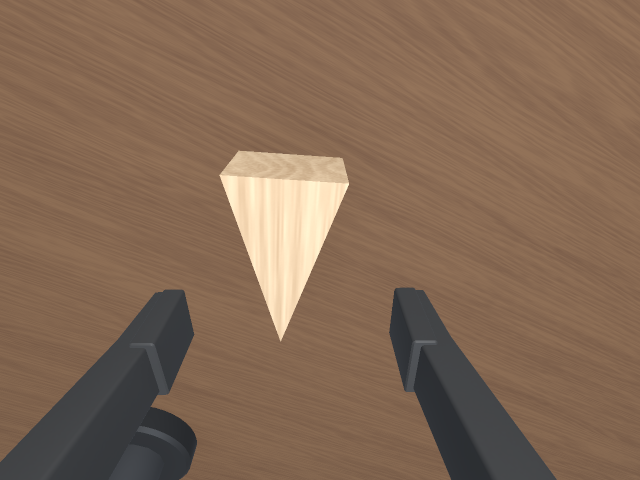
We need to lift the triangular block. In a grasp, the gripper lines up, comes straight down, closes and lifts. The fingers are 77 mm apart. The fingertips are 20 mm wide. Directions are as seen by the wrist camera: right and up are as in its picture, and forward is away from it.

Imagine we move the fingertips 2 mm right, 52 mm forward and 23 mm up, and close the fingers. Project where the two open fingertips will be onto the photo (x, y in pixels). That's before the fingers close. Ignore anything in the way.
[229, 249] and [374, 248]

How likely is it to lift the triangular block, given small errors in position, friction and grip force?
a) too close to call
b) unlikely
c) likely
c

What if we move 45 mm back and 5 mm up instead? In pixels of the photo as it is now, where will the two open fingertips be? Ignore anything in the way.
[122, 330] and [427, 328]

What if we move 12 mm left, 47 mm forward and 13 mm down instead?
[201, 319] and [350, 317]

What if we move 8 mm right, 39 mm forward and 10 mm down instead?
[236, 317] and [392, 316]

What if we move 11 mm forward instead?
[199, 307] and [386, 306]

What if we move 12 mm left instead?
[158, 313] and [360, 311]

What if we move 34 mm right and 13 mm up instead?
[279, 278] and [480, 277]

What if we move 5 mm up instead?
[190, 299] and [391, 297]
